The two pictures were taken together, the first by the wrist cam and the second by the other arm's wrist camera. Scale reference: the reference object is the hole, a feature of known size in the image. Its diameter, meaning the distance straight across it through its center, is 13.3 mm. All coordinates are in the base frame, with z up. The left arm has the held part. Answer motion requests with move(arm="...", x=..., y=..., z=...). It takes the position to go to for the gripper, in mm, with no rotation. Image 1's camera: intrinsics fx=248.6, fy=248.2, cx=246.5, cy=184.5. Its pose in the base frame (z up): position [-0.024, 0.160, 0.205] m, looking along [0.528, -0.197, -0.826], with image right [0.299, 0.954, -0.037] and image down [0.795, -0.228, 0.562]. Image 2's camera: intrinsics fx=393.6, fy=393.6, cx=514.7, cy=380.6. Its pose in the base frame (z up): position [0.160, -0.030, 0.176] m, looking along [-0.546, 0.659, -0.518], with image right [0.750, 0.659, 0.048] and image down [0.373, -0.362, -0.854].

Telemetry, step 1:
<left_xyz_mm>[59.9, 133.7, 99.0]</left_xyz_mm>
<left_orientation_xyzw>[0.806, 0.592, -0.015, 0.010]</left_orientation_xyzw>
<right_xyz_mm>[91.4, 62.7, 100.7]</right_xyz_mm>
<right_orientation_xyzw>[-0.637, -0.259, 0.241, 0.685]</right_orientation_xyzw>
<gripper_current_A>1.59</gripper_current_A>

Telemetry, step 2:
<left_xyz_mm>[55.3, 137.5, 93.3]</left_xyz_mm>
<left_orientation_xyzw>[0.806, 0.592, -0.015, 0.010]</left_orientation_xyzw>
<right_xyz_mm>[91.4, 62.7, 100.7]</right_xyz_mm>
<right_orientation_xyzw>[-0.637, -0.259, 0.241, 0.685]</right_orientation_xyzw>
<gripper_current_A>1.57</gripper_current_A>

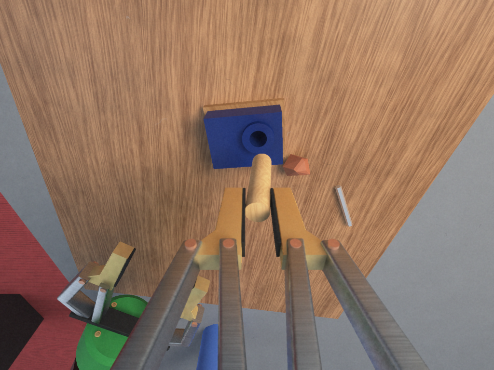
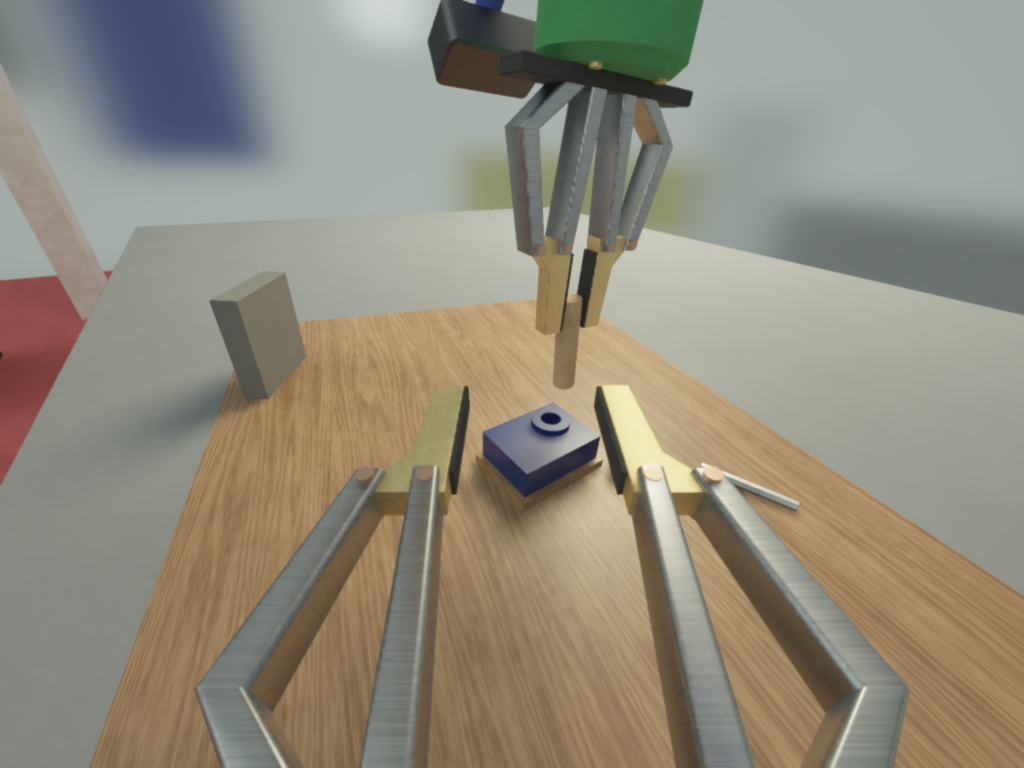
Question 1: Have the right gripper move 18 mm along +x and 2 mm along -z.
move(arm="right", x=109.4, y=62.7, z=98.7)
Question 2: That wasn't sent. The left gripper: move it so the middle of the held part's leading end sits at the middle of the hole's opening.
move(arm="left", x=50.3, y=136.4, z=65.7)
